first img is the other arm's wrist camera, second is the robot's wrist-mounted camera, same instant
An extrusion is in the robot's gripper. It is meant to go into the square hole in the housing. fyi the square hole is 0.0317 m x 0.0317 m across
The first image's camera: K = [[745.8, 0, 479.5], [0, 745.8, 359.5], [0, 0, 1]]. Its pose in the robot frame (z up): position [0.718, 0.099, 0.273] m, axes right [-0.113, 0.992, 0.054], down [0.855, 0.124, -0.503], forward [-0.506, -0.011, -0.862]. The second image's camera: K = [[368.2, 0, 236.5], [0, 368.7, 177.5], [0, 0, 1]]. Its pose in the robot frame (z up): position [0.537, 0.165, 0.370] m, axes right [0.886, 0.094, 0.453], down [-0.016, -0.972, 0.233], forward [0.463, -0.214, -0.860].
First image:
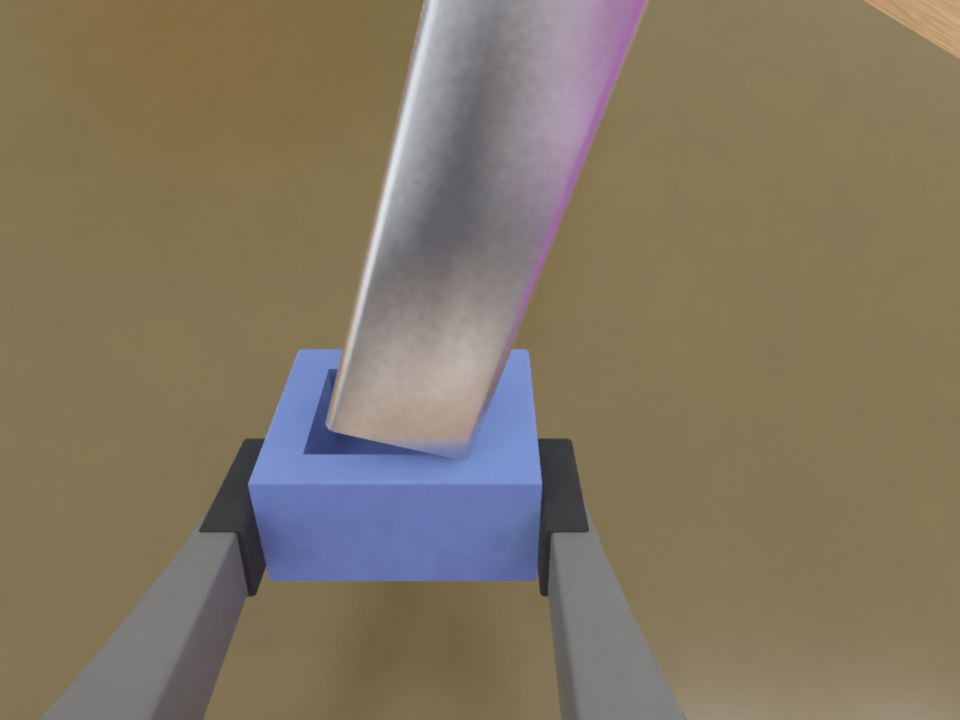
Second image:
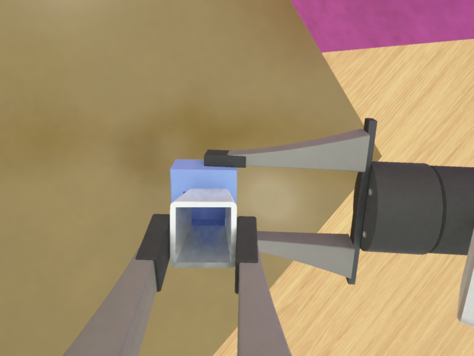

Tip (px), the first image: [404, 399]
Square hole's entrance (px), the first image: [387, 408]
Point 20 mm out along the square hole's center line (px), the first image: [381, 331]
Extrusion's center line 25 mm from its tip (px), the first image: [433, 304]
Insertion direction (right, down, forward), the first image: [0.00, 0.84, 0.55]
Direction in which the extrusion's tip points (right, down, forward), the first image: [-0.29, 0.78, 0.56]
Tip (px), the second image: [208, 208]
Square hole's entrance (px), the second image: [204, 211]
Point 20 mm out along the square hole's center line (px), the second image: [202, 222]
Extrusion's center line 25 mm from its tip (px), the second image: [207, 212]
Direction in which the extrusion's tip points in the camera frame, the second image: [-0.06, -0.03, 1.00]
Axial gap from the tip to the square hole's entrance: 5.0 mm
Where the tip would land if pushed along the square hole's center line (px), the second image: [209, 206]
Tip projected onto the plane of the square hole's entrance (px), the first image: [405, 417]
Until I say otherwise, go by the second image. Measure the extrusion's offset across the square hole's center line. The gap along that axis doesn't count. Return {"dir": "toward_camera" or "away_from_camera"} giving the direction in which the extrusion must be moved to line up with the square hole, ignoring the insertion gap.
{"dir": "away_from_camera"}
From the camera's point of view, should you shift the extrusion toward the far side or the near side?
The far side
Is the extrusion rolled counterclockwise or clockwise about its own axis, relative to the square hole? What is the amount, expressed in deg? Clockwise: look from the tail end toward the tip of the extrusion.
0°
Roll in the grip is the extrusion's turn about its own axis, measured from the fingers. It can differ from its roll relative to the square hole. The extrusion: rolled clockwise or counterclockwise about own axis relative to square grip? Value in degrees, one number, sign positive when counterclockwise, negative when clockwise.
+1
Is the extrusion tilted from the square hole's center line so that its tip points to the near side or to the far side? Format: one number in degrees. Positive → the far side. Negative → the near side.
+17
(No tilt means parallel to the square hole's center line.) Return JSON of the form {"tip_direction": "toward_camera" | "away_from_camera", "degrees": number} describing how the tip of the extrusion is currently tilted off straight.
{"tip_direction": "away_from_camera", "degrees": 17}
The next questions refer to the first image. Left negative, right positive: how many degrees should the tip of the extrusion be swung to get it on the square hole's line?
16°
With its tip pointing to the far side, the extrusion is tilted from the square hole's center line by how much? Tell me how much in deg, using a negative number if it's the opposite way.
+5
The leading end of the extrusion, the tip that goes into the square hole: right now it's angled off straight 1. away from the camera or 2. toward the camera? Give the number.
1
